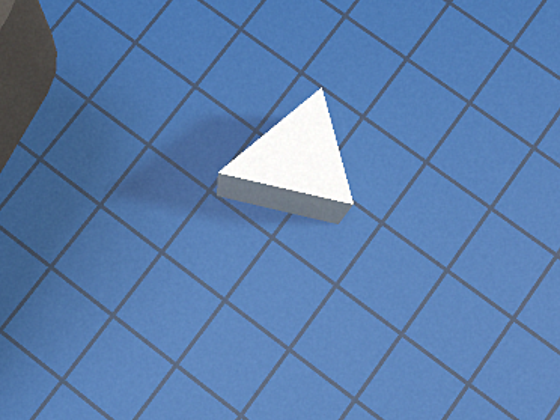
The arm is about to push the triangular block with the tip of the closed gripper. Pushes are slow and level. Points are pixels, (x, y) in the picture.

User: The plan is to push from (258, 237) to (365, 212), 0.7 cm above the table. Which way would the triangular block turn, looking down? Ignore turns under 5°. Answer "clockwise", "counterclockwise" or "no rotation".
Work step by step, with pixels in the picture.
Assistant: In the picture, it goes mostly right.
The center of mass is at (292, 167). Projected to the push's height, it's at (290, 174).
The push's line passes below the center of mass.
Pushing right, below the center of mass, turns it counterclockwise.
Answer: counterclockwise
